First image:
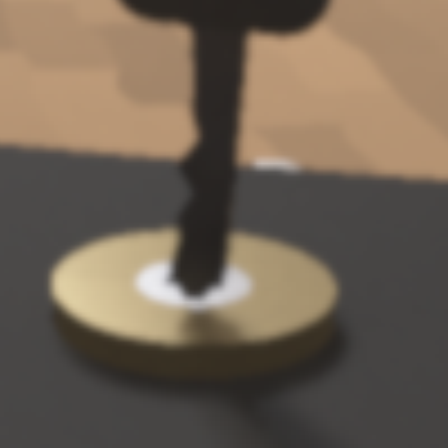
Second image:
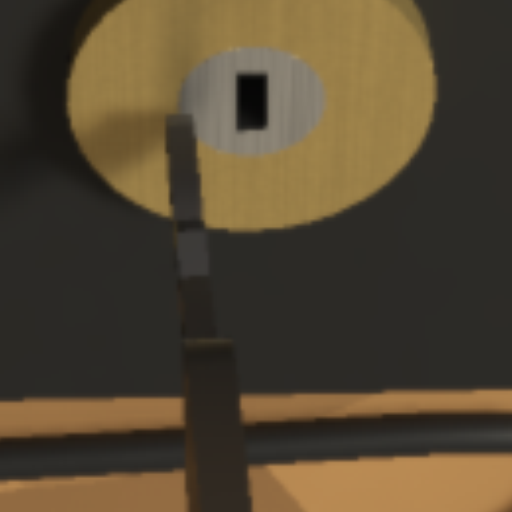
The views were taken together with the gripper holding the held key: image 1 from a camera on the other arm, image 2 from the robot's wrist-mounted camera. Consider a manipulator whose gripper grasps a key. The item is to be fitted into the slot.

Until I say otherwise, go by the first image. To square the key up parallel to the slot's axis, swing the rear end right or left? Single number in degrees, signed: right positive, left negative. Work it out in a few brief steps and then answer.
Tip at [194, 296]
20 mm back along its center line: [210, 111]
If it were straight, that would be at [200, 114]
The difference has a component of 10.7 px right
At about 9.96 px/mm, that's 10.7 / 9.96 = 1.1 mm
Its rear end leans asin(1.1 / 20) = 3° that way, so its tip points left
Final answer: -3
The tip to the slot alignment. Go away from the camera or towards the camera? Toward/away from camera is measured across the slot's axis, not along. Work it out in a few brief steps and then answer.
The first image: tip at [194, 296], slot at [194, 283]
The second image: tip at [178, 122], slot at [251, 102]
Let g be the gap along the axis, d the offset away from the first image's camera, and s the offset to the right in the first image
s ≈ 0.1 mm
In the first image it looks -1.4 mm out along the axis: 0.92 g + 0.4 d = -1.4
In the second image it looks -6.1 mm across the axis (right is positive): 0.99 d + 0.11 s = -6.1
Solving: g = 1.2 mm, d = -6.2 mm
Final answer: Away
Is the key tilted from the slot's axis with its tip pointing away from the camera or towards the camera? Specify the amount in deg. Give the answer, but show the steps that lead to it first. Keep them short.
Tip at [194, 296]
20 mm back along its center line: [210, 111]
If it were straight, that would be at [200, 114]
The difference has a component of 3.2 px away from the camera
At about 3.03 px/mm, that's 3.2 / 3.03 = 1.1 mm
Its rear end leans asin(1.1 / 20) = 3° that way, so its tip points towards the camera
Final answer: Towards, 3 degrees
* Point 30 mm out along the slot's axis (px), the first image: [202, 13]
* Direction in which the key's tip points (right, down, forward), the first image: [-0.08, 0.98, 0.16]
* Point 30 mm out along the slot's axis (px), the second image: [267, 388]
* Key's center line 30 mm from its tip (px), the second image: [208, 423]
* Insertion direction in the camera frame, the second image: [-0.03, -0.61, 0.79]
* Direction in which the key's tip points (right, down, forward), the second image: [-0.09, -0.65, 0.76]
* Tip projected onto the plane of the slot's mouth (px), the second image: [178, 112]
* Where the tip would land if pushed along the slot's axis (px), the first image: [194, 306]
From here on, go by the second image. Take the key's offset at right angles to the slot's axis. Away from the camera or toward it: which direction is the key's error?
Away from the camera.
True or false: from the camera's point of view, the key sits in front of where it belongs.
False
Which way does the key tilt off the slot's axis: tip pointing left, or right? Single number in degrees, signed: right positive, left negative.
-3
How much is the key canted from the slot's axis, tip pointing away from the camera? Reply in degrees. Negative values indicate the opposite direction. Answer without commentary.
-3
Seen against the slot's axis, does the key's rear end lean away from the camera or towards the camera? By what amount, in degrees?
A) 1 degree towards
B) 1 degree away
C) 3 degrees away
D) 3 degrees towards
C
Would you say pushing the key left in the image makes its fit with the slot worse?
Yes
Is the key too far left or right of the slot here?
left
